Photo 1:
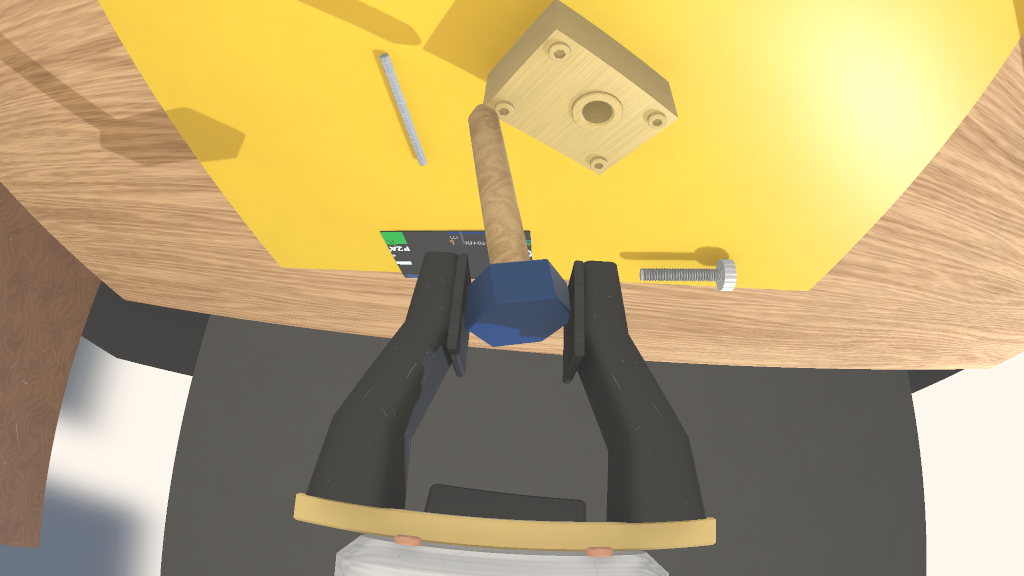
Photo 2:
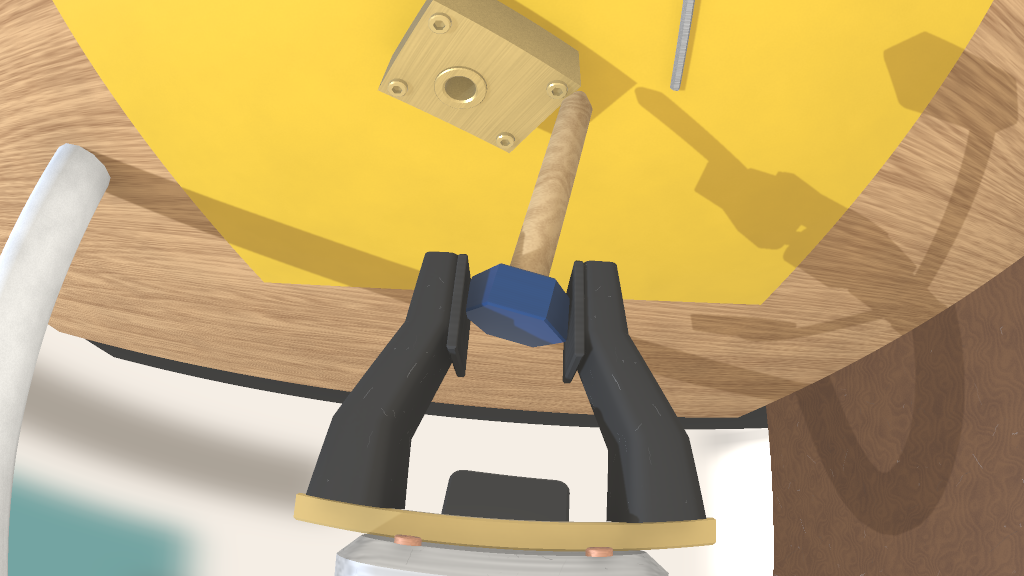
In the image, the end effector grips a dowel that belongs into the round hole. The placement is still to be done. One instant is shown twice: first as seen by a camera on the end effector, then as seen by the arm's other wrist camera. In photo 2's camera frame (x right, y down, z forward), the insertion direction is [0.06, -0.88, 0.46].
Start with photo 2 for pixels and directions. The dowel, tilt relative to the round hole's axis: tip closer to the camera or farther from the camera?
closer

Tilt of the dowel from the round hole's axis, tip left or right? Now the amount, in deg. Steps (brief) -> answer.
Tip at (580, 95)
50 mm back along its center line: (544, 220)
If it were straight, that would be at (586, 219)
The difference has a component of 40.3 px left
At about 3.85 px/mm, that's 40.3 / 3.85 = 10.5 mm
Its tail end leans asin(10.5 / 50) = 12° that way, so its tip points right
=> 12 degrees right
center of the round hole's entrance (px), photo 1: (597, 113)
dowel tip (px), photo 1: (481, 109)
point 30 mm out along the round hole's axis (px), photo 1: (603, 180)
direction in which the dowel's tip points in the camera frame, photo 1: [-0.16, -0.84, 0.51]
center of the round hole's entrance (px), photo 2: (460, 89)
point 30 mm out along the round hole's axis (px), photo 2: (446, 154)
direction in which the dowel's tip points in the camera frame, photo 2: [0.27, -0.88, 0.39]
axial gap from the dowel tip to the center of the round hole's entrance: 0.6 mm
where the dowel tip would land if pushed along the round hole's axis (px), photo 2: (580, 94)
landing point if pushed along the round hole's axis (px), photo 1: (481, 107)

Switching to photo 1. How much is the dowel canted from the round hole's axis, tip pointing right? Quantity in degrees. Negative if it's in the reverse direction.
-12
